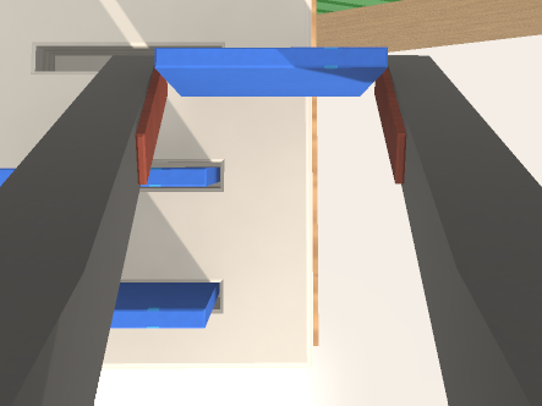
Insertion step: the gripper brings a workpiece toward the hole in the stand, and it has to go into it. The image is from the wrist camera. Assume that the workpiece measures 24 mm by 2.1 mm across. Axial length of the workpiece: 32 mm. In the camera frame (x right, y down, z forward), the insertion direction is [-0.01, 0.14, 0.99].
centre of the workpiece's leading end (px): [270, 88]
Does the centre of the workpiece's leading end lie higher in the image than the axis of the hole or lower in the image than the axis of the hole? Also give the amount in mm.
lower, 4 mm
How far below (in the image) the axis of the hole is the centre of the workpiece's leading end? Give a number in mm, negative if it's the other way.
+4
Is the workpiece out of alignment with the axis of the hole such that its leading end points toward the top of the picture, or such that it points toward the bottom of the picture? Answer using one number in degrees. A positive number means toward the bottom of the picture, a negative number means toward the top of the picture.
+1
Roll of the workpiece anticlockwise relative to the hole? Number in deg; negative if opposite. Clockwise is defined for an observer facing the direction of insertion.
0
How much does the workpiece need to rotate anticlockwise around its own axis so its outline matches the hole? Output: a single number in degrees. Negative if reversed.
0
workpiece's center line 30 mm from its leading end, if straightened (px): [270, 67]
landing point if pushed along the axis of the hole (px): [270, 89]
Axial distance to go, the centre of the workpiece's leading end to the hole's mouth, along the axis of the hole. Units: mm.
Unclear from nearly end-on: roughly 0 to 4 mm. A look from the side would settle it.
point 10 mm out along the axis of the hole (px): [116, 49]
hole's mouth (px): [128, 58]
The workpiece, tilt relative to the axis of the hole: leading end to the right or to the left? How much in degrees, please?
0°
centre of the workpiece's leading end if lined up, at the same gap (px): [126, 57]
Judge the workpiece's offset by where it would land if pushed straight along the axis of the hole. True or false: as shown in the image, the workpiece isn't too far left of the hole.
True
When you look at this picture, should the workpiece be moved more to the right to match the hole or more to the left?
left
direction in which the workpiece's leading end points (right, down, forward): [-0.01, 0.17, 0.99]
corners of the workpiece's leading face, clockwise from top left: [181, 81], [359, 80], [360, 96], [181, 96]
